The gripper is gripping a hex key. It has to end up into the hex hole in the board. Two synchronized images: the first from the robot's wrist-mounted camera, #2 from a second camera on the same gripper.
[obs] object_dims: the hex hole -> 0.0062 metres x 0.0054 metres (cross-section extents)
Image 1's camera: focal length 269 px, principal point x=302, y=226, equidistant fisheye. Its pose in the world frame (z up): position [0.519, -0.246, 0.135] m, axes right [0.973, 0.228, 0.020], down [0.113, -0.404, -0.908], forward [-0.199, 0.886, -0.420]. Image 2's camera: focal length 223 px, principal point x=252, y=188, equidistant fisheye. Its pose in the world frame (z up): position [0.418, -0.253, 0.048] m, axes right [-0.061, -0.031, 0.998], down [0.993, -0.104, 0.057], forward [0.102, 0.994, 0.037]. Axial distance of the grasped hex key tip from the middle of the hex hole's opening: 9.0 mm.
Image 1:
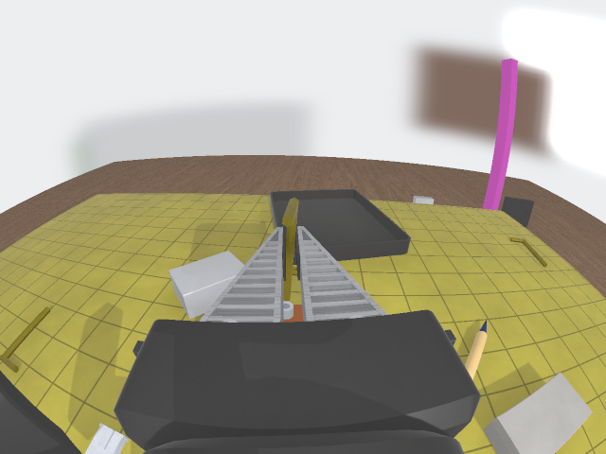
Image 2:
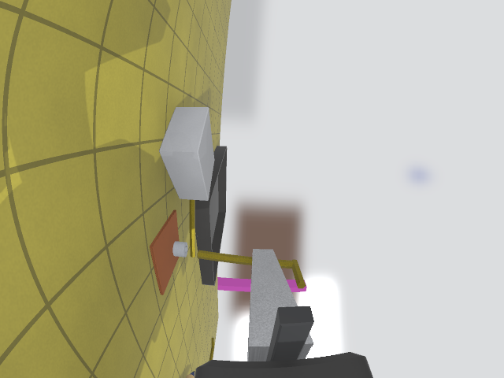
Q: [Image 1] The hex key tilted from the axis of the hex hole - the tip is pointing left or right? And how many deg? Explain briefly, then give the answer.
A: Tip at x=286, y=298
50 mm back along its center line: x=291, y=231
If it were straight, that would be at x=285, y=230
The difference has a component of 5.9 px right
At about 1.77 px/mm, that's 5.9 / 1.77 = 3.3 mm
Its tail end leans asin(3.3 / 50) = 4° that way, so its tip points left
Answer: 4° left
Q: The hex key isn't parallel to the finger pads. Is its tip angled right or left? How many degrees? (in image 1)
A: 5° left
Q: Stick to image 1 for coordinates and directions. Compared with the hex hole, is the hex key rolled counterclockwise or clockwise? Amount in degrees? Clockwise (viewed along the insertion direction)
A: Unclear from this view: probably between 21° clockwise and 22° counterclockwise. A closer look or another angle would help.
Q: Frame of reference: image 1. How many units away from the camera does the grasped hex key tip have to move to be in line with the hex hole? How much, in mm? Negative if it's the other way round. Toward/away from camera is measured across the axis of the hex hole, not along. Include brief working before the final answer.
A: Image 1: tip at x=286, y=298, hex hole at x=285, y=306
Image 2: tip at x=197, y=254, hex hole at x=185, y=249
Let g be the gap along the axis, d the offset away from image 1's camera, and s the offset to the right in image 1
s ≈ 0.5 mm
In image 1 it looks 4.9 mm out along the axis: 0.75 g + 0.67 d = 4.9
In image 2 it looks 8.3 mm out along the axis: 0.97 g + 0.18 d + 0.15 s = 8.3
Solving: g = 9.0 mm, d = -2.7 mm
Answer: 2.7
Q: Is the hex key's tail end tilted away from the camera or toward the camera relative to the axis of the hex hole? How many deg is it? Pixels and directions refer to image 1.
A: 1° toward
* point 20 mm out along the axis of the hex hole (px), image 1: x=285, y=283
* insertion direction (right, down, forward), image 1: [-0.02, 0.91, 0.42]
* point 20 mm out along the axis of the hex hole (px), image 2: x=214, y=252
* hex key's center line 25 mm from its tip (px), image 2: x=234, y=259
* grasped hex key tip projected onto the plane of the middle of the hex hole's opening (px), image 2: x=185, y=252
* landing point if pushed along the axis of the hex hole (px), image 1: x=286, y=308
